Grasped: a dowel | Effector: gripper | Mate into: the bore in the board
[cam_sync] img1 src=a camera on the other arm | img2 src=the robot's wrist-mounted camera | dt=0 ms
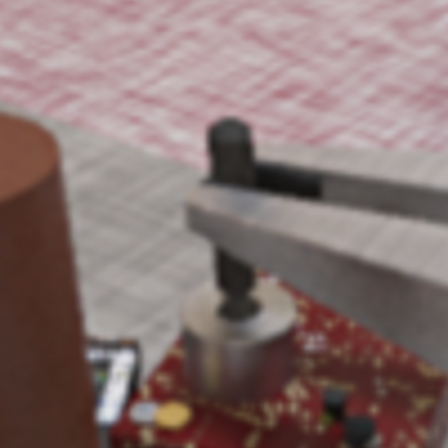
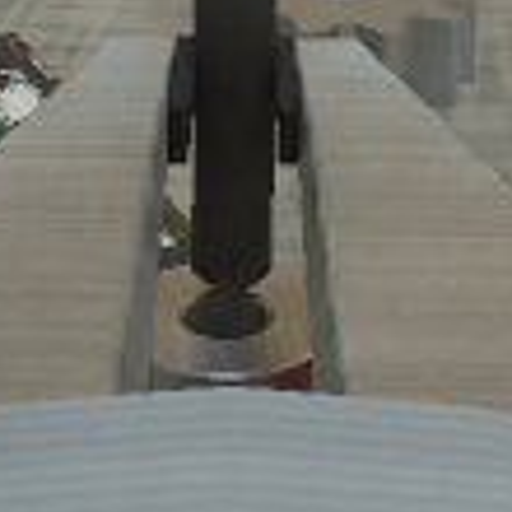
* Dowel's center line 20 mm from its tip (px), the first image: (232, 198)
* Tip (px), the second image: (231, 278)
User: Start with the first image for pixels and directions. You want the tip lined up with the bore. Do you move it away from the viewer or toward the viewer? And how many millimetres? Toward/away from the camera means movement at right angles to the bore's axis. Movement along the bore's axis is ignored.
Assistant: 1 mm toward
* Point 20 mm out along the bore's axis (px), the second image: (230, 131)
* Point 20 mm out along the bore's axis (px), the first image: (235, 217)
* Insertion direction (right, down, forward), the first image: [-0.03, 0.80, 0.60]
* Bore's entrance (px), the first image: (238, 307)
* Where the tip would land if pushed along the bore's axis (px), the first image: (237, 305)
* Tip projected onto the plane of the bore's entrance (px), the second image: (230, 310)
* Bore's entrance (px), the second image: (226, 313)
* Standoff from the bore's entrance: 4 mm
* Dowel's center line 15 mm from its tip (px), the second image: (233, 142)
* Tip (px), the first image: (236, 290)
